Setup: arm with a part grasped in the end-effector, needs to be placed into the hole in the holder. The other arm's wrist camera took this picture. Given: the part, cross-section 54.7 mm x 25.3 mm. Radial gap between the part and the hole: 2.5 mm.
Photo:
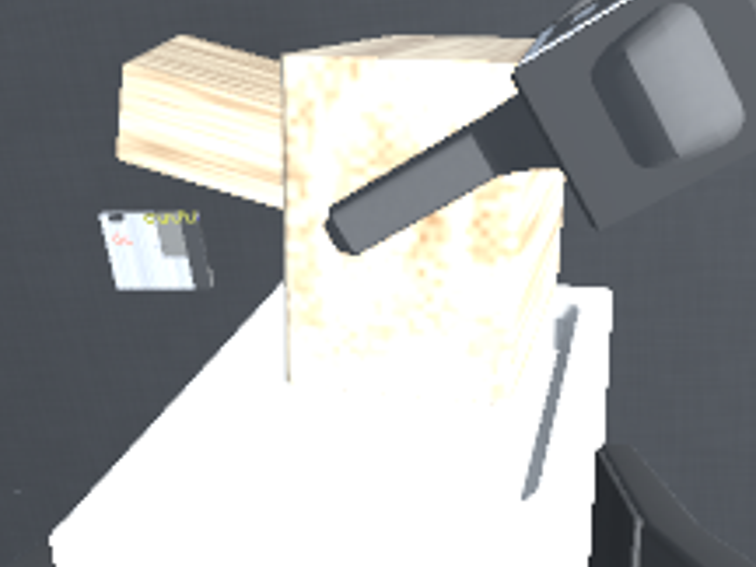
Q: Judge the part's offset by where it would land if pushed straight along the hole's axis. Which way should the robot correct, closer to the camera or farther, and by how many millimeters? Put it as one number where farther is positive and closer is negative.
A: -3 mm
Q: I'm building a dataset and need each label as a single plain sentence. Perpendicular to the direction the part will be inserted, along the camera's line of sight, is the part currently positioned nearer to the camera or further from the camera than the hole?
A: It is positioned further from the camera.
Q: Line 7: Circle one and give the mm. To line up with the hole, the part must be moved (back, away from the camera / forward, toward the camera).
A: Forward, toward the camera, 3 mm
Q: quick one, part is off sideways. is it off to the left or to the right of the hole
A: to the right
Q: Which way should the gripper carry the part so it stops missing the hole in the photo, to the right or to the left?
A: It should carry it to the left.
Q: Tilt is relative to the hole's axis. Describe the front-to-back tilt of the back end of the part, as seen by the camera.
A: Leaning away from the camera
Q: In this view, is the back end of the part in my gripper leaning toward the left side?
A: No
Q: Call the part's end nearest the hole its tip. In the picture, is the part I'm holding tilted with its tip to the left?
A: Yes
